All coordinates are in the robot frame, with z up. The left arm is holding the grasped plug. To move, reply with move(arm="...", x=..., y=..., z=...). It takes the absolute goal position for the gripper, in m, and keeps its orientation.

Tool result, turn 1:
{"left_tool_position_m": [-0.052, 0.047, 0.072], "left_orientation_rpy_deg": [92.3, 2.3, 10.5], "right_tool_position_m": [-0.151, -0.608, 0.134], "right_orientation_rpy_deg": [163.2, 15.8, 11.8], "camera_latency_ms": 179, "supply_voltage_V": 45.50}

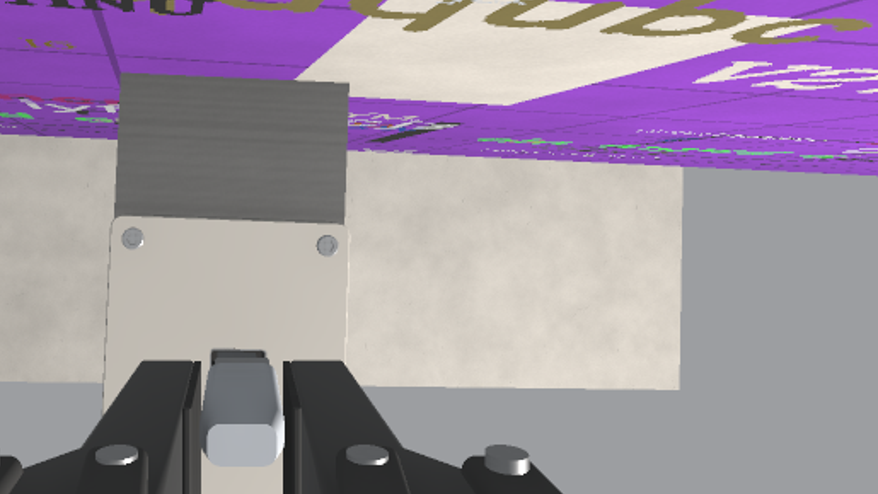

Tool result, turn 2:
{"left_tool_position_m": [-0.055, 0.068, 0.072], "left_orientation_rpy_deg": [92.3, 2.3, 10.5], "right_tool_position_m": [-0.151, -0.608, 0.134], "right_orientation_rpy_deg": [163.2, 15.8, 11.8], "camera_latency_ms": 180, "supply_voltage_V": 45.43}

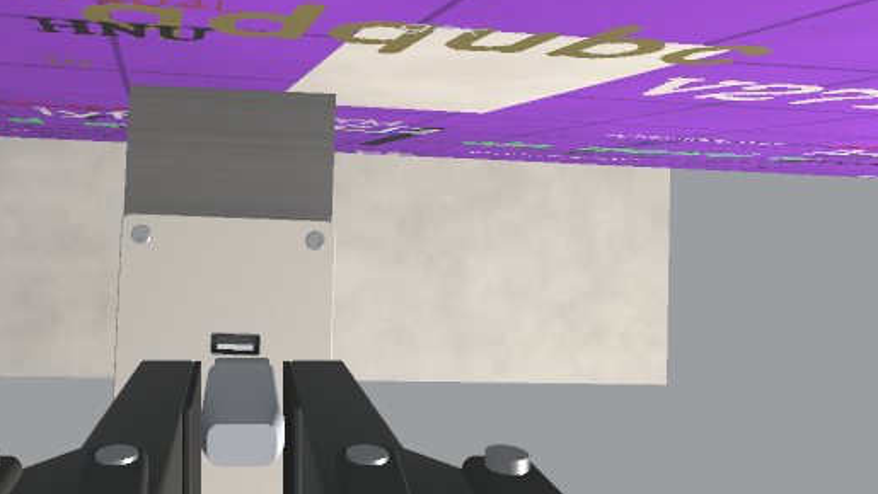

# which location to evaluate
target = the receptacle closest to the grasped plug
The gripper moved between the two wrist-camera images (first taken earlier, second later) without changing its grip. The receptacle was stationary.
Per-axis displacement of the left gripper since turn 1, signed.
[-0.003, 0.021, 0.000]
